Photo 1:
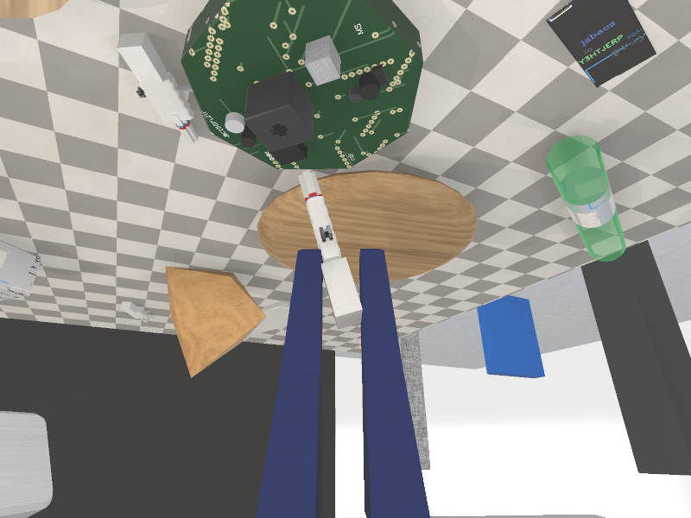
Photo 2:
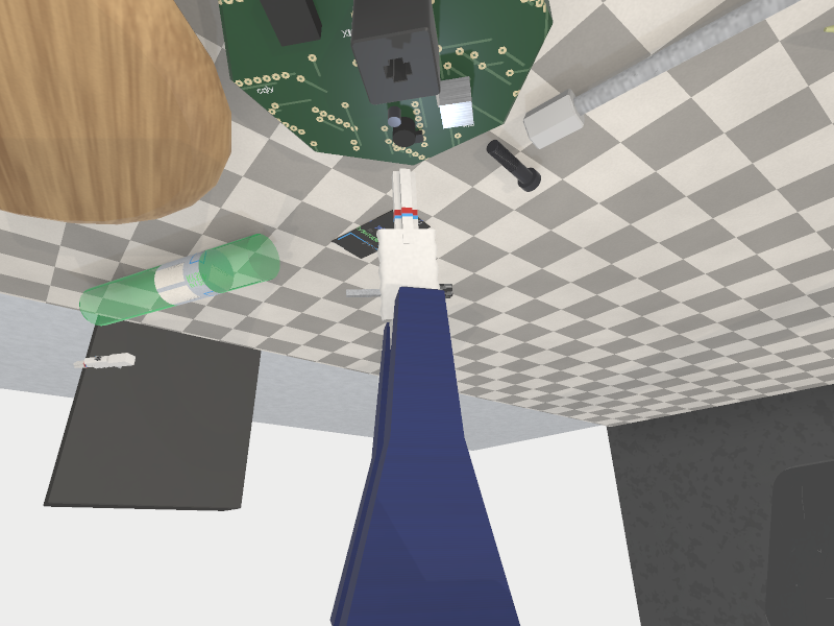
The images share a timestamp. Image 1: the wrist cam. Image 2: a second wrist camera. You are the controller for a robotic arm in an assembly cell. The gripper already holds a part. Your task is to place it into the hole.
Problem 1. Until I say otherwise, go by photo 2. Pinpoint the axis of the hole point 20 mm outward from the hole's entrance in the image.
[397, 142]
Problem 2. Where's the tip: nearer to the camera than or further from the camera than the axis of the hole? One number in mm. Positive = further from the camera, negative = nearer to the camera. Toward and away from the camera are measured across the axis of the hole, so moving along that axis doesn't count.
9.6
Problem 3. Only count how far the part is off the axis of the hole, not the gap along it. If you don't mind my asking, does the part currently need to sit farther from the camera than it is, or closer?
closer
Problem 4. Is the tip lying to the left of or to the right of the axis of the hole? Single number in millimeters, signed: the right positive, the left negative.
1.2
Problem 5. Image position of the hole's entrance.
[397, 70]
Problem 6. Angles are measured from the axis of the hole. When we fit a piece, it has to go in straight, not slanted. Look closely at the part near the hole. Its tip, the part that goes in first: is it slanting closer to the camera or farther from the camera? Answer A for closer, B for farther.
A
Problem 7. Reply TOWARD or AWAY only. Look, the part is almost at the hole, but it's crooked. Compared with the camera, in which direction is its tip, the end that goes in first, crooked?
TOWARD
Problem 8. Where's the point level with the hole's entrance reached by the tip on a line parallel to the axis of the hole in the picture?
[403, 107]
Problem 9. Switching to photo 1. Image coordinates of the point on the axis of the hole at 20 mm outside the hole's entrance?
[275, 183]
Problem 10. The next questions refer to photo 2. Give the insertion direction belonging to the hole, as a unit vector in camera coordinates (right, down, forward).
[-0.01, -0.91, 0.42]
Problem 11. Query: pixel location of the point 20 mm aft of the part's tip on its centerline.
[408, 265]
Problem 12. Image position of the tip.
[403, 173]
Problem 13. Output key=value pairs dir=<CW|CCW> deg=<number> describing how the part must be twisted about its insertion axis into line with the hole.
dir=CCW deg=19.5
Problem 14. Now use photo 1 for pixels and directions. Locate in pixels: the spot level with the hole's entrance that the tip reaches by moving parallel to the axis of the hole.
[308, 124]
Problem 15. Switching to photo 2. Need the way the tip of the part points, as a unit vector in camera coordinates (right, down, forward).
[-0.05, -0.99, 0.16]
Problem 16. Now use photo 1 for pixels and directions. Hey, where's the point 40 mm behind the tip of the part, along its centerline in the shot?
[343, 298]
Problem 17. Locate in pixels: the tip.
[306, 175]
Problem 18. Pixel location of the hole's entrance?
[279, 130]
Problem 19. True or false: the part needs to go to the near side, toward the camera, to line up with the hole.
False
